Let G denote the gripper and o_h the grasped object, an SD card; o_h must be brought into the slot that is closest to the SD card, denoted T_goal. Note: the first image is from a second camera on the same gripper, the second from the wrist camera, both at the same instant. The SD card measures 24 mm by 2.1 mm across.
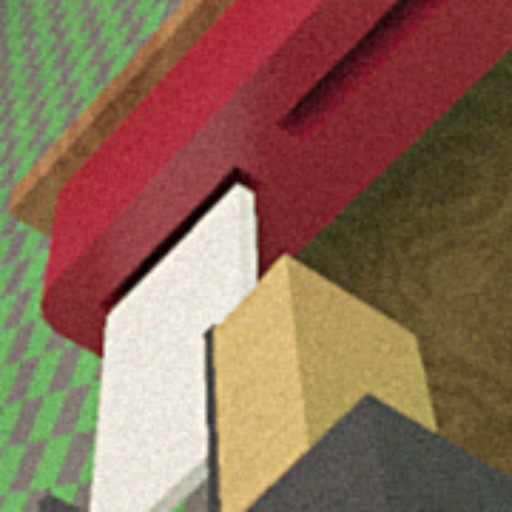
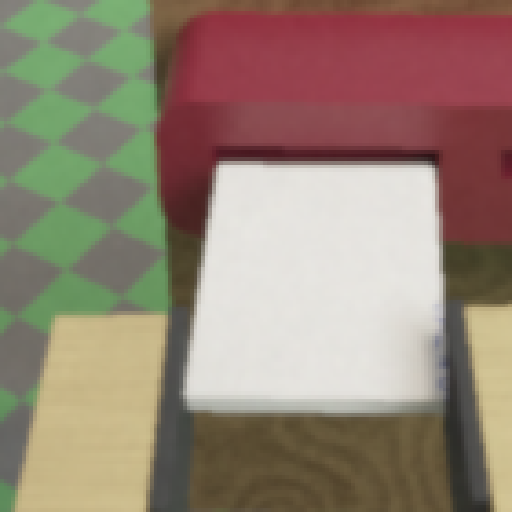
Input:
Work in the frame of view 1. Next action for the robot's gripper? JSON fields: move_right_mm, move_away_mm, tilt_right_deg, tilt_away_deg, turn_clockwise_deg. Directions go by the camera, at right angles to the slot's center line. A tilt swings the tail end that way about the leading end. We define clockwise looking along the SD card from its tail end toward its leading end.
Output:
{"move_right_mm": -0.1, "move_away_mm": 0.1, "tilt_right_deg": 0, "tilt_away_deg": 0, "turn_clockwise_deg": 0}
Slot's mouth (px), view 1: (178, 245)
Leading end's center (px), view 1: (178, 256)
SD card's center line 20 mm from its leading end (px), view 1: (174, 395)
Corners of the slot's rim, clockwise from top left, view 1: (235, 165), (263, 182), (125, 321), (97, 305)
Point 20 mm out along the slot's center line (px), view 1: (173, 383)
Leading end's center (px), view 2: (326, 172)
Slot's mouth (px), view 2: (325, 162)
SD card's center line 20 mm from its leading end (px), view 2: (320, 306)
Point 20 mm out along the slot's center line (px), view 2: (318, 293)
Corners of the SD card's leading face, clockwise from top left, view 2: (219, 163), (433, 166), (432, 181), (220, 178)
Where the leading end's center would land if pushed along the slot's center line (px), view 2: (326, 161)
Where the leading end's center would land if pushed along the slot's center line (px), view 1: (179, 244)
